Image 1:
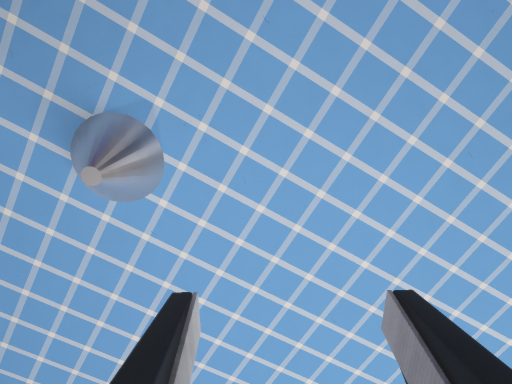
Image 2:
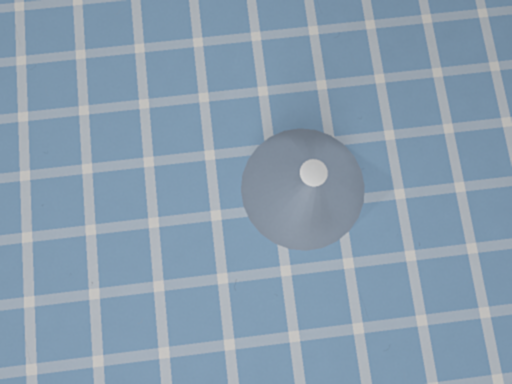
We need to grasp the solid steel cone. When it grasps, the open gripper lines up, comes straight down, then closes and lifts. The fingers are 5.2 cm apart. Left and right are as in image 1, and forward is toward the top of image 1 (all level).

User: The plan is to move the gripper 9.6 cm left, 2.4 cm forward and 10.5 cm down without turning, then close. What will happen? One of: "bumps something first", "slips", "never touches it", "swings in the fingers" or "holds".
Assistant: slips

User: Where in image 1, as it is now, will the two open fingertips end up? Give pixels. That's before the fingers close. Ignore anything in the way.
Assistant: (55, 147) and (147, 146)

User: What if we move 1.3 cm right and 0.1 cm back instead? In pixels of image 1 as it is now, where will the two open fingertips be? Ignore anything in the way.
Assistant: (245, 314) and (428, 312)

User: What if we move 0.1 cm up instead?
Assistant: (199, 313) and (384, 311)

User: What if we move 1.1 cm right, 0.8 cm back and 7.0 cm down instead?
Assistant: (244, 225) and (349, 224)
